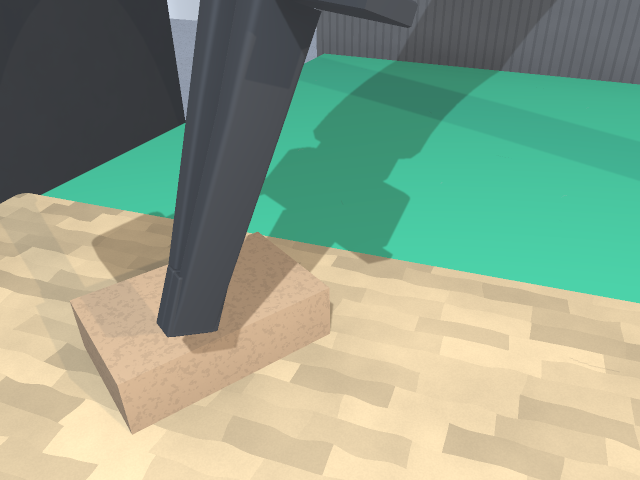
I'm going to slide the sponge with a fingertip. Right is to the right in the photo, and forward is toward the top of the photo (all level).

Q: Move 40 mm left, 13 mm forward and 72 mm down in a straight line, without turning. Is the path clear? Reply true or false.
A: false
